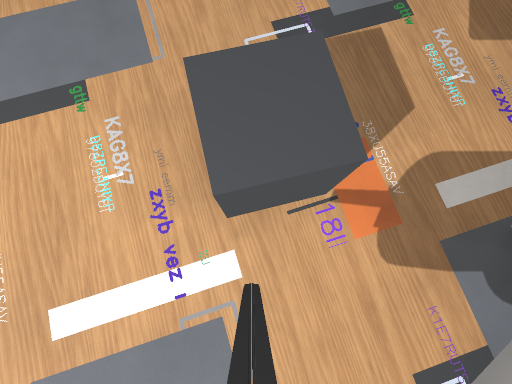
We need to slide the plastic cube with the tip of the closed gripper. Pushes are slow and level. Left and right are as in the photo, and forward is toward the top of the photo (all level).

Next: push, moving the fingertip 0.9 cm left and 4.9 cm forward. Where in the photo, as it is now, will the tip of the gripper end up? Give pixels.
(230, 164)

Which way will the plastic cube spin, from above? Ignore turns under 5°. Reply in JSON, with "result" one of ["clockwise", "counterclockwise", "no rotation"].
{"result": "clockwise"}

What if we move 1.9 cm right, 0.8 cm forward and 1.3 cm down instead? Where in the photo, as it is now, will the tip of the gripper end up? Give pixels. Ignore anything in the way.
(295, 265)

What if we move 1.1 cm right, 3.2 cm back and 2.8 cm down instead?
(276, 355)

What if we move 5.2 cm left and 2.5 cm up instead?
(69, 298)

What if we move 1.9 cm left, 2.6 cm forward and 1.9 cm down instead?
(211, 225)

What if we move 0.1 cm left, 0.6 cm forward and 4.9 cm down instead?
(250, 266)

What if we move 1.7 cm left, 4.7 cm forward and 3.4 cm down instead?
(220, 187)

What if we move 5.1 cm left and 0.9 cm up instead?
(101, 291)
